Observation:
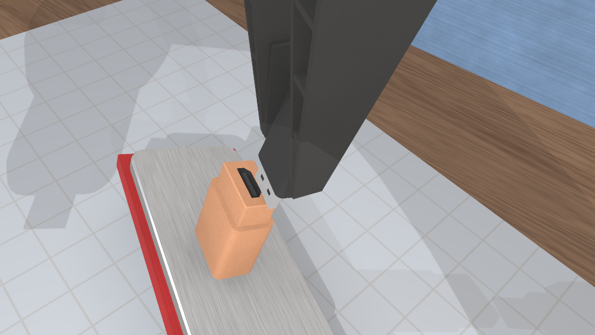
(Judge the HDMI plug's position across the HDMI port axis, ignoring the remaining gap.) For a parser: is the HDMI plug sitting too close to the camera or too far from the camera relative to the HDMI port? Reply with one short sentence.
It is too close to the camera.

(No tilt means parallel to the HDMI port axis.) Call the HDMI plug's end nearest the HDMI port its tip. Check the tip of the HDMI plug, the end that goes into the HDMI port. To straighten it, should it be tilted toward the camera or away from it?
Toward the camera

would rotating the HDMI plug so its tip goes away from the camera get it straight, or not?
no

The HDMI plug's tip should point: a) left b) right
b

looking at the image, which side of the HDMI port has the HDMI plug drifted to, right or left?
right
